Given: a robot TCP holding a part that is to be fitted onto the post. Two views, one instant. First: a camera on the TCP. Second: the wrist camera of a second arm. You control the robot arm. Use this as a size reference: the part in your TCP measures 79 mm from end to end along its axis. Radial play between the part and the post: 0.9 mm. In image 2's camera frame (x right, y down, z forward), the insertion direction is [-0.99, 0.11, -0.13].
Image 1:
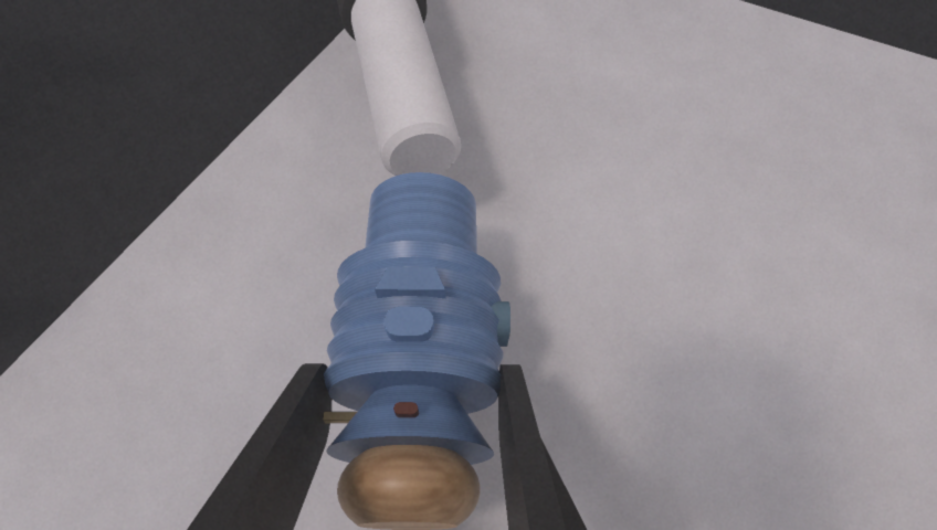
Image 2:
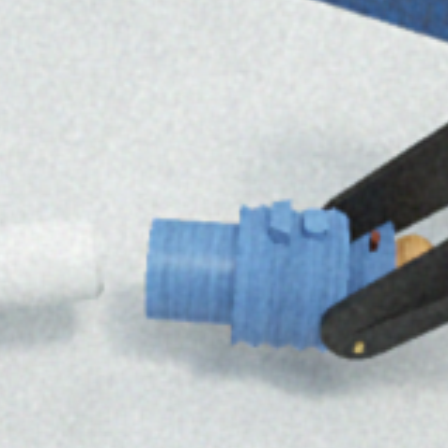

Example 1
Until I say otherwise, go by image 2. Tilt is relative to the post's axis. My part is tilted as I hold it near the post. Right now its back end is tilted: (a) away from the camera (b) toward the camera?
b

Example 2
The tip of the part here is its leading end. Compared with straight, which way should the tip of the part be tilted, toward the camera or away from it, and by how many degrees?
Toward the camera, 10°

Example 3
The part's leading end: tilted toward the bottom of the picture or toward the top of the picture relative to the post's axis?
Up

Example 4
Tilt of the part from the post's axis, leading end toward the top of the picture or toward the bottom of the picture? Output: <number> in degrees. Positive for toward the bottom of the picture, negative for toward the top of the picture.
-10
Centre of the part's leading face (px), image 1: [423, 205]
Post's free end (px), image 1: [423, 158]
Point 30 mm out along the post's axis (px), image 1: [446, 247]
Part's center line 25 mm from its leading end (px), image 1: [419, 287]
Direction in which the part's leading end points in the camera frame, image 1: [0.00, -0.87, 0.50]
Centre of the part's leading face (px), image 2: [149, 268]
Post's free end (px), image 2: [99, 257]
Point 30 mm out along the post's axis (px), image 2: [206, 247]
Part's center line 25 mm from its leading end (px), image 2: [239, 274]
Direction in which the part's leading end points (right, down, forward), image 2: [-1.00, -0.07, 0.03]
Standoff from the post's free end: 14 mm
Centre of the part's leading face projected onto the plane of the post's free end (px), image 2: [101, 273]
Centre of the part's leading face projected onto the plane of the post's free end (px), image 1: [414, 167]
